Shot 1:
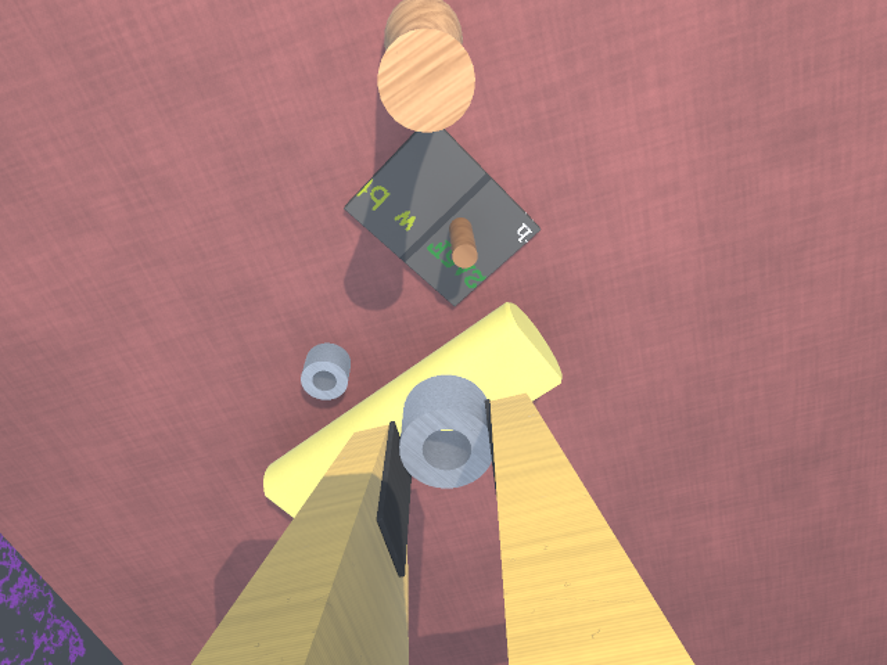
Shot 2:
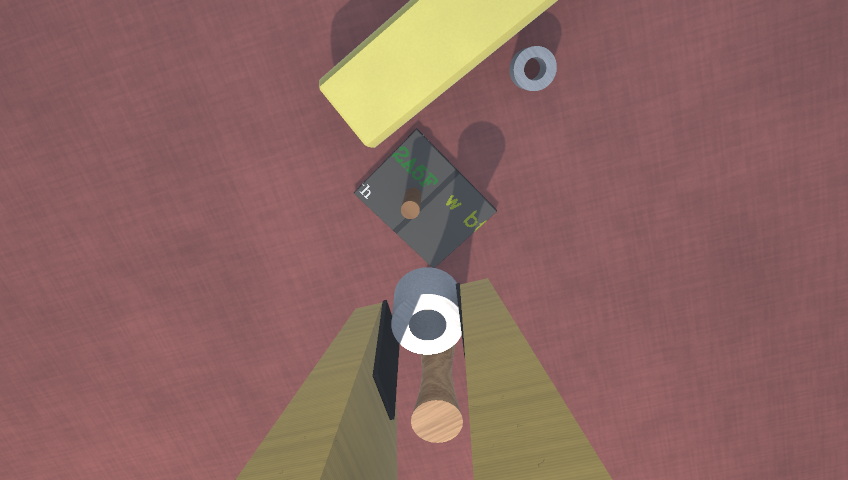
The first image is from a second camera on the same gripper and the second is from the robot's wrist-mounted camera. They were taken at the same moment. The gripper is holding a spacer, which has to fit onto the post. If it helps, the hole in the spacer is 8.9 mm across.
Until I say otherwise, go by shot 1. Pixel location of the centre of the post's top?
[465, 256]
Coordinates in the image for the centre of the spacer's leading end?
[446, 412]
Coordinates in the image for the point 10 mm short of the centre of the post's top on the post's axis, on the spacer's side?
[467, 269]
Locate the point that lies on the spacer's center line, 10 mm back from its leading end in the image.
[446, 440]
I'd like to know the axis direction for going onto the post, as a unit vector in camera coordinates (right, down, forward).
[-0.03, -0.51, 0.86]
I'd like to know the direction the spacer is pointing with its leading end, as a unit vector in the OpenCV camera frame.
[0.00, -0.42, 0.91]
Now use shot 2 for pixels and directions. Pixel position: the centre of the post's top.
[410, 210]
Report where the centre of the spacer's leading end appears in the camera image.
[427, 295]
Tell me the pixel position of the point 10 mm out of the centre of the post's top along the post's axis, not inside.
[408, 217]
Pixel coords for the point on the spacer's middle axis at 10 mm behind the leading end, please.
[427, 317]
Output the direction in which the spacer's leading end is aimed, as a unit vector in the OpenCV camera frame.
[0.00, -0.42, 0.91]
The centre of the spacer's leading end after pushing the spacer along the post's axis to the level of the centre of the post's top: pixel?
[431, 211]
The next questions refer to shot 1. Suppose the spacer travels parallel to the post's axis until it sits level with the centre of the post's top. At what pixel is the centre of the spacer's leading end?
[436, 255]
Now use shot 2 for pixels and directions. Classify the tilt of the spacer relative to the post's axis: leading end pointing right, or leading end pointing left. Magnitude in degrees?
2° left
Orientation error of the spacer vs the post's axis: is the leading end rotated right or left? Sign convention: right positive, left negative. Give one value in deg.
-2
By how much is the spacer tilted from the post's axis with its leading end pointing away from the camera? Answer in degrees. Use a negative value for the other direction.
-5
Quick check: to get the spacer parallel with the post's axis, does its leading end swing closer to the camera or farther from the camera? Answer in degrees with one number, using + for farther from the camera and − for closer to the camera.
5
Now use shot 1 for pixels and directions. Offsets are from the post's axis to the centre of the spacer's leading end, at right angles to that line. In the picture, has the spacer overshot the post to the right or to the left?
It has overshot to the left.
